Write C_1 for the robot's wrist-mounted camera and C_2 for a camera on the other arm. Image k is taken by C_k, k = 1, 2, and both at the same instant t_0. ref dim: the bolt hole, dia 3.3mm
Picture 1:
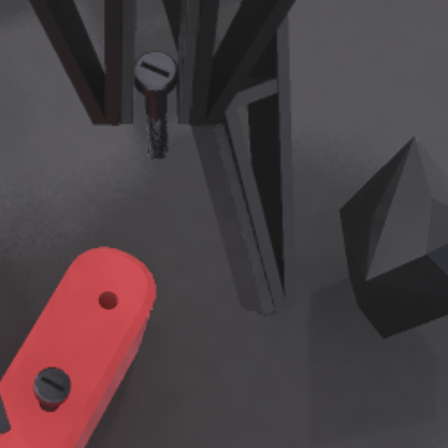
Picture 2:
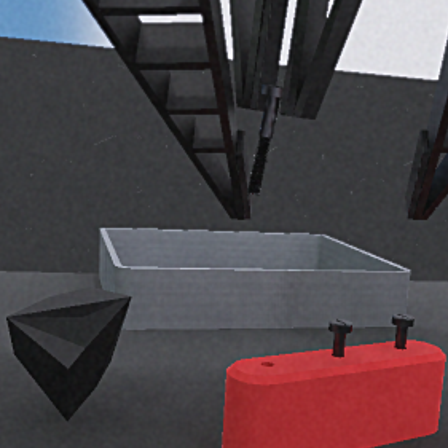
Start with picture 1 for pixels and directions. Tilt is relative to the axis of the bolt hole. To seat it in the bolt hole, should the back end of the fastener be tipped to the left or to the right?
right

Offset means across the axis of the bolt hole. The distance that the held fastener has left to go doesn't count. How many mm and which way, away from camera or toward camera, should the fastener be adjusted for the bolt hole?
6.7 mm toward the camera.

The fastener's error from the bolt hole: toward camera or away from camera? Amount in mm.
Away from camera, 6.7 mm.

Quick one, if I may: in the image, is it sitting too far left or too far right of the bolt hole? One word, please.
right

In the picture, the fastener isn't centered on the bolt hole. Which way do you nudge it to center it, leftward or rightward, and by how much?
Leftward, 1.6 mm

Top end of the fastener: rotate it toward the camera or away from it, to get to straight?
Away

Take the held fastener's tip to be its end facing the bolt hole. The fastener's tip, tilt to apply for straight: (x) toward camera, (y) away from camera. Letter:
x

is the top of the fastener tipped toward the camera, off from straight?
yes
